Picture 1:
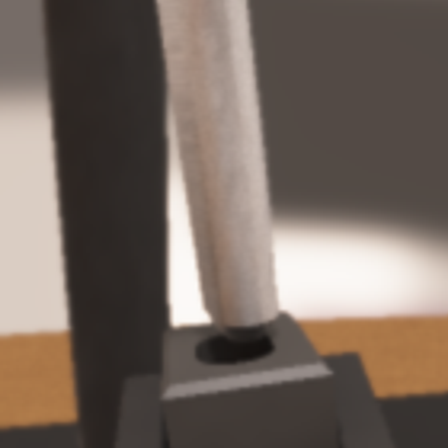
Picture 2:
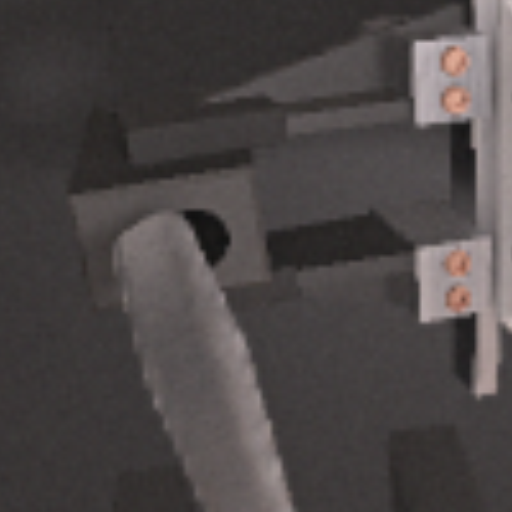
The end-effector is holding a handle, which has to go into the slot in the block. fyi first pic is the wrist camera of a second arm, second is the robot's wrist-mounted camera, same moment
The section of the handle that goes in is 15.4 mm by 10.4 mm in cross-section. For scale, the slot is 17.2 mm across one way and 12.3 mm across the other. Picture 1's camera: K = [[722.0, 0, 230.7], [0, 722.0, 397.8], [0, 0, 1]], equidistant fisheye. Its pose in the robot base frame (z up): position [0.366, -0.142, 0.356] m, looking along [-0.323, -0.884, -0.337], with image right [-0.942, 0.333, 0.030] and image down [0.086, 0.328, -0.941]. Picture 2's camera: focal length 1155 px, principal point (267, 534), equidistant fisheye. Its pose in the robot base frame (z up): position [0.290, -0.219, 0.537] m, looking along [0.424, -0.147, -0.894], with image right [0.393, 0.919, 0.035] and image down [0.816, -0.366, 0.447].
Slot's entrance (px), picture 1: (234, 347)
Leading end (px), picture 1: (242, 330)
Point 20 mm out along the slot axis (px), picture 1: (217, 220)
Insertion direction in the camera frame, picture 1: [0.13, 0.93, 0.35]
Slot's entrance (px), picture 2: (183, 242)
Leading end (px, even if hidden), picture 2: (149, 239)
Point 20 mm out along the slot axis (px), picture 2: (183, 284)
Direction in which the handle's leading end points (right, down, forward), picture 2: [-0.21, -0.56, 0.80]
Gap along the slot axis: 0.8 mm
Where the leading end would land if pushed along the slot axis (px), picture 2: (150, 237)
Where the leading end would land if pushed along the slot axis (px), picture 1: (243, 335)

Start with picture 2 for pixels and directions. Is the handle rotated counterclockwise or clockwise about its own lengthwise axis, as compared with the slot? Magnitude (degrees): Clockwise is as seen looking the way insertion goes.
Counterclockwise, 21°

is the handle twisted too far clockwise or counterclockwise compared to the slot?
counterclockwise

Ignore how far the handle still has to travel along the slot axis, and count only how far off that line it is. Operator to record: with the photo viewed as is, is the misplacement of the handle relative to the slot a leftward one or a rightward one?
Leftward

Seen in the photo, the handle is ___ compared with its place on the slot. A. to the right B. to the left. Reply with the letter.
B

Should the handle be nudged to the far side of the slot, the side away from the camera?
Yes

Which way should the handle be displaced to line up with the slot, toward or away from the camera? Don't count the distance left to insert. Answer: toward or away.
away

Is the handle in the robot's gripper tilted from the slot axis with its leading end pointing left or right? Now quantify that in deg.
Left, 8°

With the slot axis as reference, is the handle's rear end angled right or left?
Right

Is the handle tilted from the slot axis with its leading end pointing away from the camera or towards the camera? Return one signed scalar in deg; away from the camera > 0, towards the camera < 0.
2

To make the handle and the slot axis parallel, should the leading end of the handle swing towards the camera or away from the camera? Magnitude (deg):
Towards, 2°
